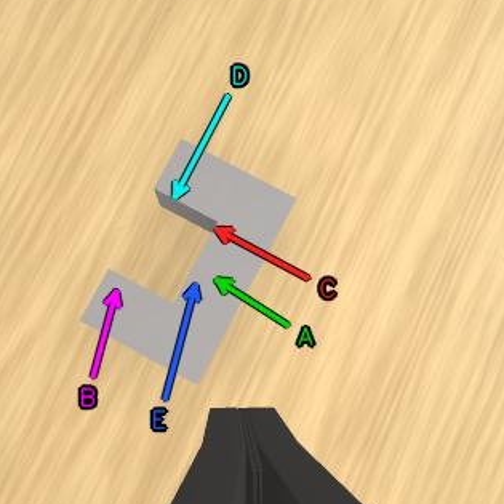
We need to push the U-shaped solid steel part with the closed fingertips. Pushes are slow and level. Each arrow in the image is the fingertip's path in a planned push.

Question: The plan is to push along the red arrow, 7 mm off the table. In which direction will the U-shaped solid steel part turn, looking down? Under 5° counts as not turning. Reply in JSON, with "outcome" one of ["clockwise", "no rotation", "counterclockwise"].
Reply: {"outcome": "counterclockwise"}
